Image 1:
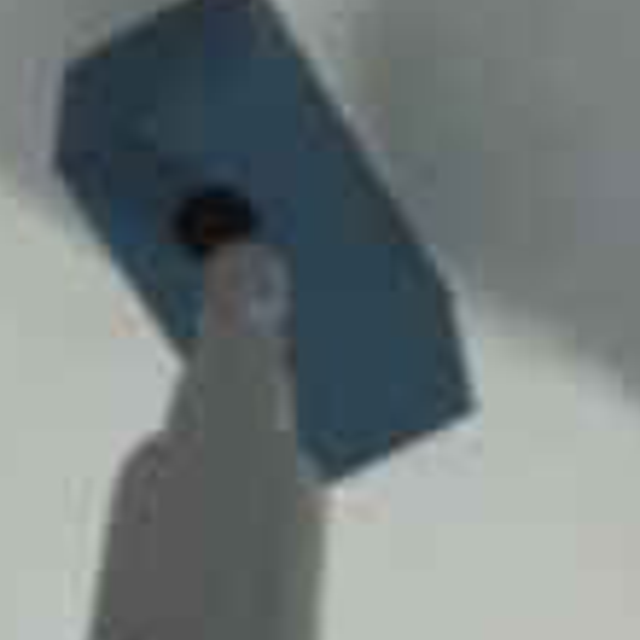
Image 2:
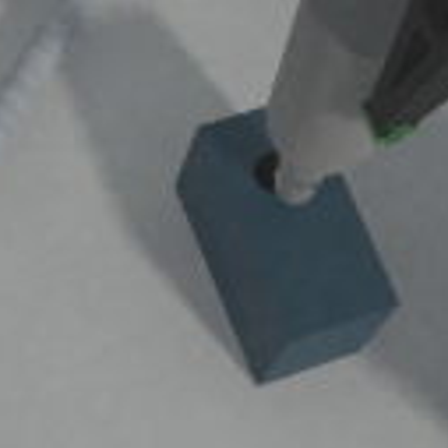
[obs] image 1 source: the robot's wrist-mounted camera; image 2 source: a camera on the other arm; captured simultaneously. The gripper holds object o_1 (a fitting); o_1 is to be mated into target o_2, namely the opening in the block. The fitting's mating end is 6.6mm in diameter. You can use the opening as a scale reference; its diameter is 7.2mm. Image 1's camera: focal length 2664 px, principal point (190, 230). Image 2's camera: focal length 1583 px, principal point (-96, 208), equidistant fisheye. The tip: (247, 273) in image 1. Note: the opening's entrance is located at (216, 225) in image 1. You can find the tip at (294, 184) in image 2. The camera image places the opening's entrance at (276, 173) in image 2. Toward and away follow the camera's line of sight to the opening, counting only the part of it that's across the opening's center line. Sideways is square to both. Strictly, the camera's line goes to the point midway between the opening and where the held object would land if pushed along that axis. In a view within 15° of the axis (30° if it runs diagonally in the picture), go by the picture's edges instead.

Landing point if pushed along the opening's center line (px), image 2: (289, 192)
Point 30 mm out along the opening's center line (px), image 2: (321, 84)
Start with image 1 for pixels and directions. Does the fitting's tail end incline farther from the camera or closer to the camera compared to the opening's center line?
Farther
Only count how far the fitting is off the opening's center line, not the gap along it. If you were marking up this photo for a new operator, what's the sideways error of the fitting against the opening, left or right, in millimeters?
Right, 2.5 mm
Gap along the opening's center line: 3.3 mm
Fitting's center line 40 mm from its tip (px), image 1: (210, 591)
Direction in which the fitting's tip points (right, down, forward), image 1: [0.08, -0.54, 0.84]
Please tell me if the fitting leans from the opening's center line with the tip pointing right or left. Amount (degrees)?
Right, 5.1°
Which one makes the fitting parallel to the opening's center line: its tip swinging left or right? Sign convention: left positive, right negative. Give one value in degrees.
5.1
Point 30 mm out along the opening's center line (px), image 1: (219, 394)
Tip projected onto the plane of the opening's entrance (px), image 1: (246, 257)
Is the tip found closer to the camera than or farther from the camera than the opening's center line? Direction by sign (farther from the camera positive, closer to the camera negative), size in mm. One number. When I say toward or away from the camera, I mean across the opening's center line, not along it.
3.0
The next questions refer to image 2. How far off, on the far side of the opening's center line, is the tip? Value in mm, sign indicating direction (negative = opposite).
-1.9
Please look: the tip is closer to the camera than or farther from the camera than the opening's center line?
Closer
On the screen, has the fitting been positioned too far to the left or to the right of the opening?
It has been positioned too far to the right.
